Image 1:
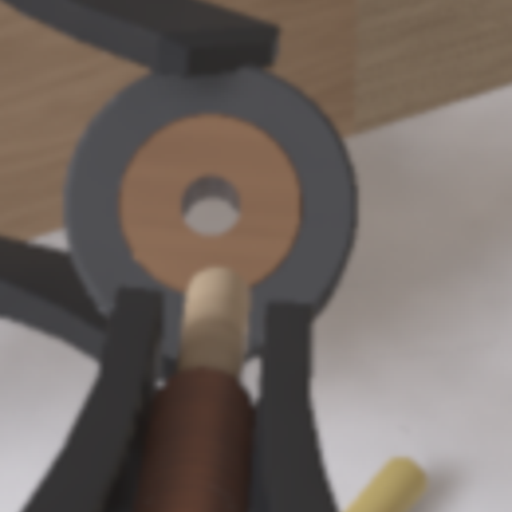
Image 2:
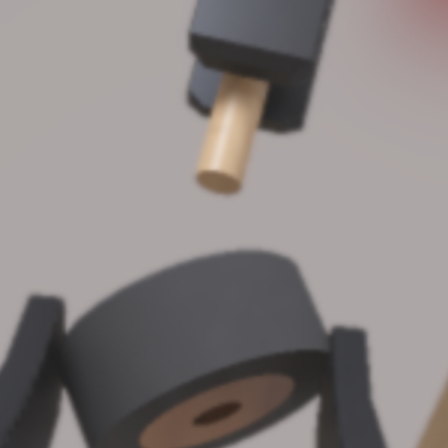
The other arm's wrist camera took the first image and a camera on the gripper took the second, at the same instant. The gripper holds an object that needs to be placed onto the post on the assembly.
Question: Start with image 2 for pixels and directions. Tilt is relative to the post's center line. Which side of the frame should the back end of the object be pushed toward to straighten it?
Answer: Left

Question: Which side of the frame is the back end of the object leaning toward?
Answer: Right

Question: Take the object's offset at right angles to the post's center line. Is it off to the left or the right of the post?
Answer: left

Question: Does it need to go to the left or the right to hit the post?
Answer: right

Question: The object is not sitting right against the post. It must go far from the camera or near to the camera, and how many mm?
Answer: Far from the camera, by 2.1 mm.
